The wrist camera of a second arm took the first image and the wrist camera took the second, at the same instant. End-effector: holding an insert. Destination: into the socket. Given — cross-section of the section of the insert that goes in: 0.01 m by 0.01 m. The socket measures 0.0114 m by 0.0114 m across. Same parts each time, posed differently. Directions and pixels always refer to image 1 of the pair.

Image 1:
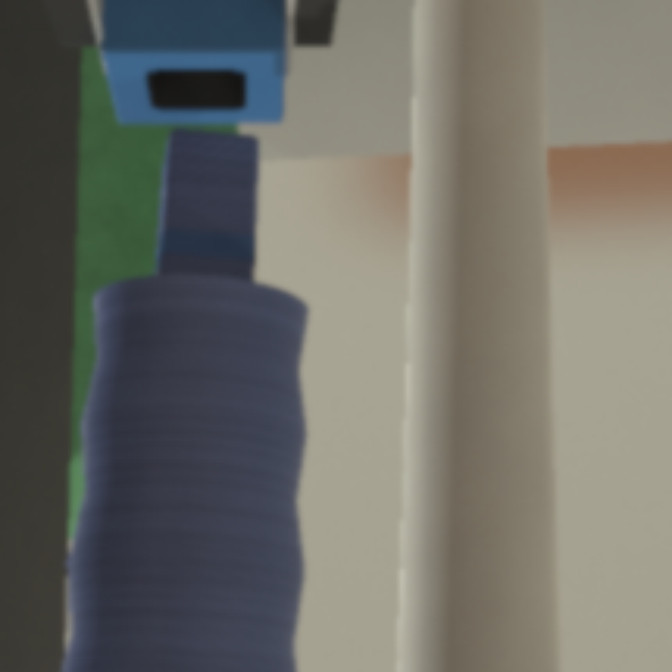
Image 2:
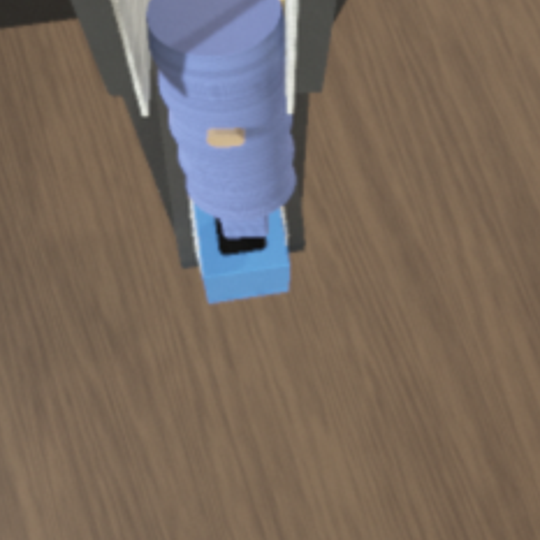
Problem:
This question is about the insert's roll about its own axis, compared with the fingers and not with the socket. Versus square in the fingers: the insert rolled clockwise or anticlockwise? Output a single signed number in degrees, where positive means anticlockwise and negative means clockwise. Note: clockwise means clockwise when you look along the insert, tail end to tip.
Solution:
0
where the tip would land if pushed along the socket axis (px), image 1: [211, 89]
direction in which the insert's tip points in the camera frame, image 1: [0.03, -0.87, 0.49]

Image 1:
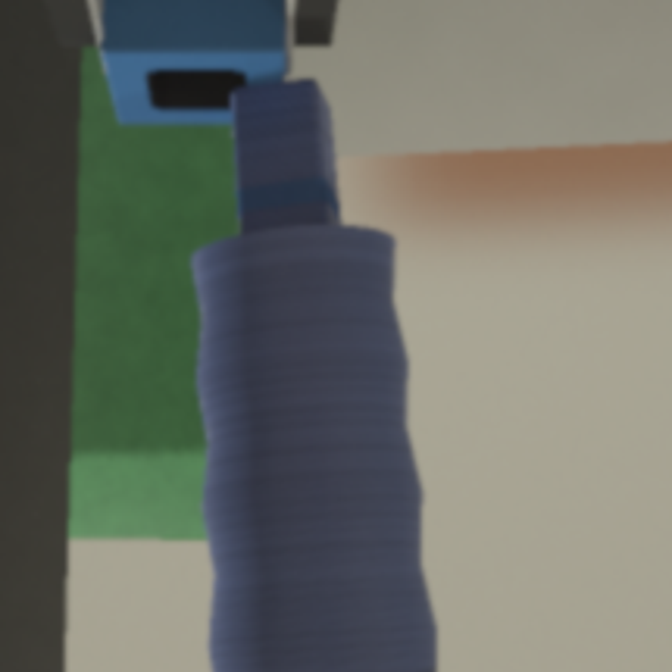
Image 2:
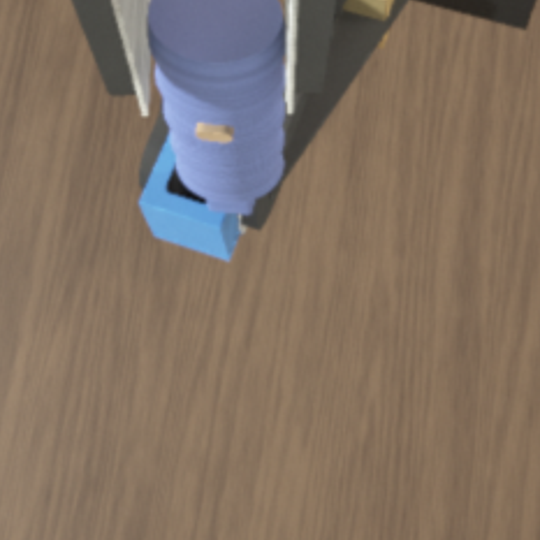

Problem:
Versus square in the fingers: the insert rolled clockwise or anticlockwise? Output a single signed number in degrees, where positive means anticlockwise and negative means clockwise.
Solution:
-7
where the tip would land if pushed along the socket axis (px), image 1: [281, 94]
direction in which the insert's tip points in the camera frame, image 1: [-0.06, -0.91, 0.40]

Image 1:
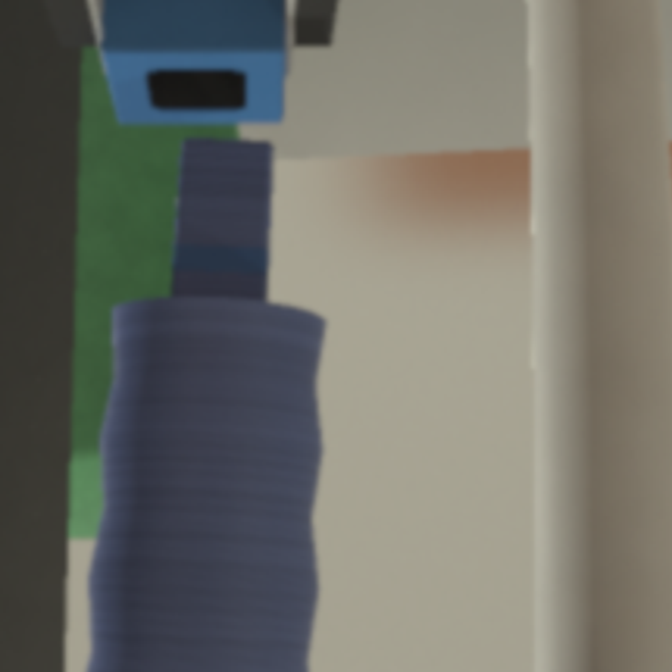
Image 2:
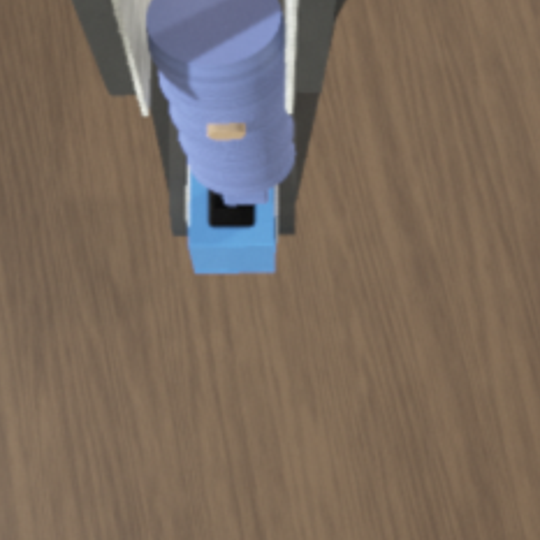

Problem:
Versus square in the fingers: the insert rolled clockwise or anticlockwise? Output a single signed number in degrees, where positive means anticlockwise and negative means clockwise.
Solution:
0
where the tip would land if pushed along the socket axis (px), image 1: [229, 83]
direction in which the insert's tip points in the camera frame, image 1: [0.05, -0.92, 0.38]

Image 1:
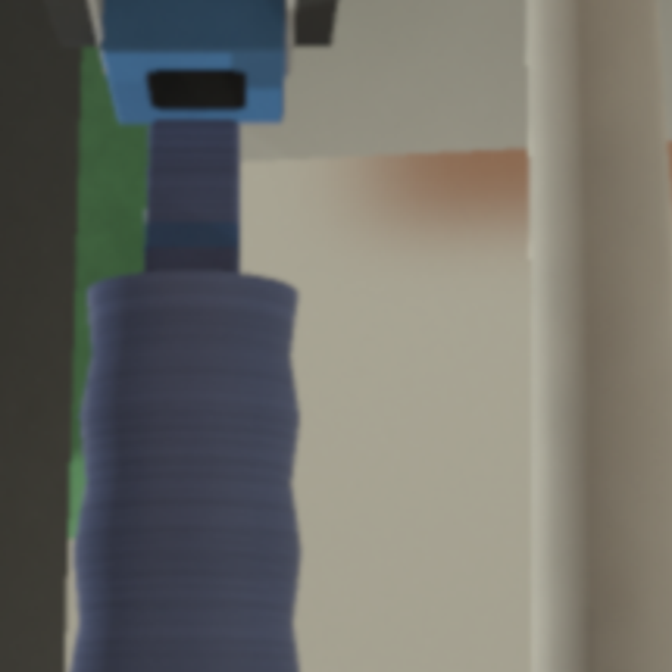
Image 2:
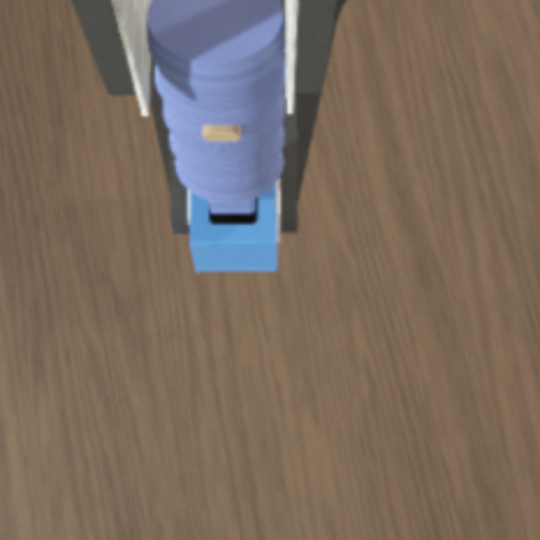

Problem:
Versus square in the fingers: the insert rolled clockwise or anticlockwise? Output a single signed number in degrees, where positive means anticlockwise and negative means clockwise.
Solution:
0
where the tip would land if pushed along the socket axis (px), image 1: [197, 90]
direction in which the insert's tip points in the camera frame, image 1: [0.00, -0.91, 0.41]

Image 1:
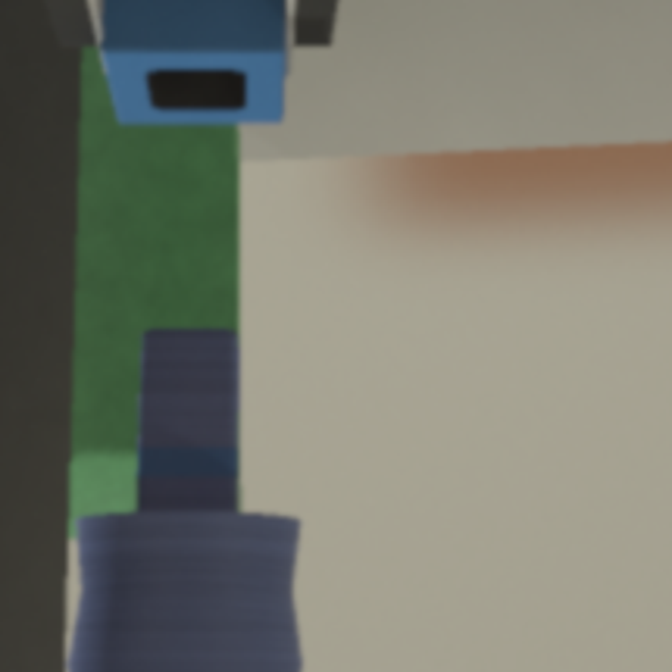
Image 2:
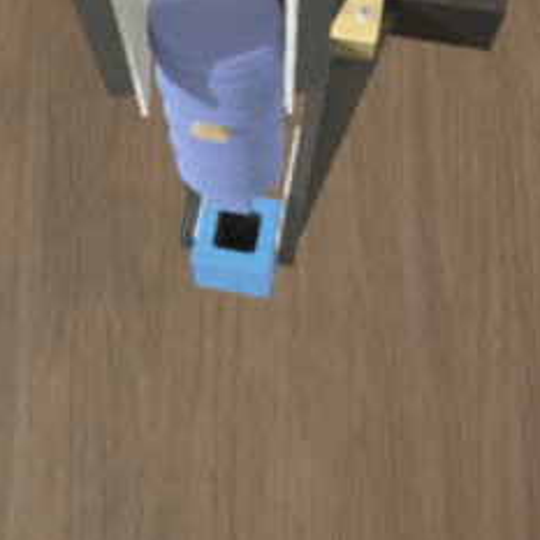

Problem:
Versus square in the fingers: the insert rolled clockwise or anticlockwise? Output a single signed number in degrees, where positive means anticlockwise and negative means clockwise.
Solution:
-11
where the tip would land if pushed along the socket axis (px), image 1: [197, 92]
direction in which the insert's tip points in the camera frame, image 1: [0.00, -0.92, 0.40]
